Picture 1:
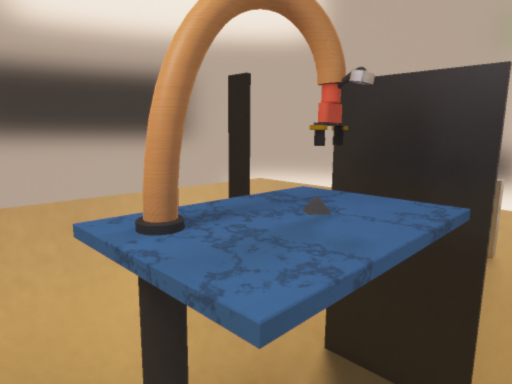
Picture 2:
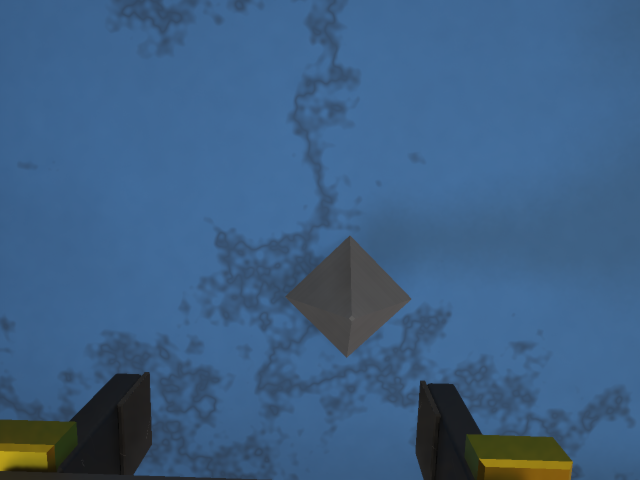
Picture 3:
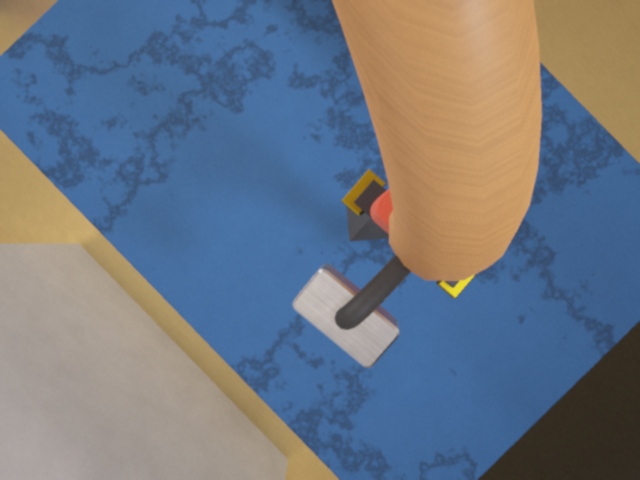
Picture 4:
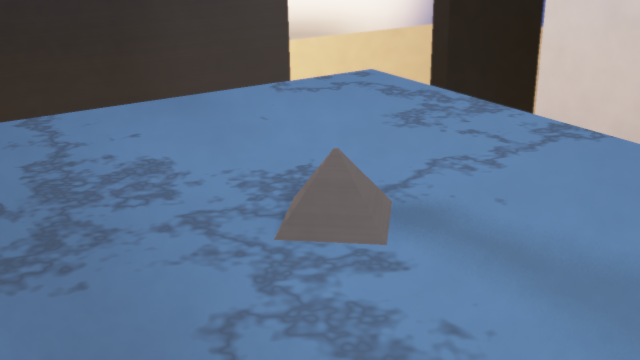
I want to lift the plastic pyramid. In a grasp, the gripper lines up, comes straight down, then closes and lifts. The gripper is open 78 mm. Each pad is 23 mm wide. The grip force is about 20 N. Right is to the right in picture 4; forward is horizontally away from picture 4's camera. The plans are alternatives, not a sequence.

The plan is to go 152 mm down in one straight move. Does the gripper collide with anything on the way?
Yes.

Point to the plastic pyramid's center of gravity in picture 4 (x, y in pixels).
[336, 201]

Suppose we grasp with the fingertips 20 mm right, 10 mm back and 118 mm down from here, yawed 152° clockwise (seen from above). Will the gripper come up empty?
Yes

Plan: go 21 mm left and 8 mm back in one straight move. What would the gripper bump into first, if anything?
Nothing
